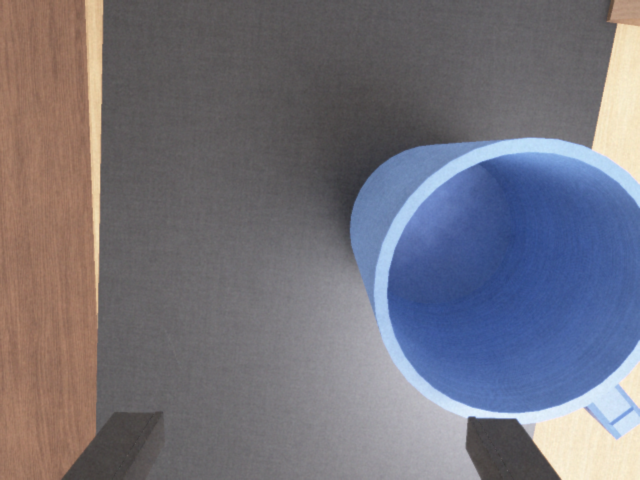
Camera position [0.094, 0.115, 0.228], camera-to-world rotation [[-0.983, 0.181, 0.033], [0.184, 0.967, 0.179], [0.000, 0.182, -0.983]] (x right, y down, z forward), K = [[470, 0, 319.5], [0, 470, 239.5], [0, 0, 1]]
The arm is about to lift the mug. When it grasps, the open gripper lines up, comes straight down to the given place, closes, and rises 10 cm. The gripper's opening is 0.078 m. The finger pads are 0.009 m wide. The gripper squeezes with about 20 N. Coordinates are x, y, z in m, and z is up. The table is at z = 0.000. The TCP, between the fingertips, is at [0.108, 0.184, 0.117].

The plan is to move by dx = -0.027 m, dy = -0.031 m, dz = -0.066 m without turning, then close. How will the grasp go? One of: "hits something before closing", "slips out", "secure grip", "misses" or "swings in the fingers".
secure grip

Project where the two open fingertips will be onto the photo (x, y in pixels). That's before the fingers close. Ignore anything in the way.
[270, 242] and [474, 246]

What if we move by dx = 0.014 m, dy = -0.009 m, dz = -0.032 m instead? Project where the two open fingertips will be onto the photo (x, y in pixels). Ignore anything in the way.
[149, 353] and [390, 357]

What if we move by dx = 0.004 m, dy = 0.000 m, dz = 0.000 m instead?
[151, 429] and [452, 433]
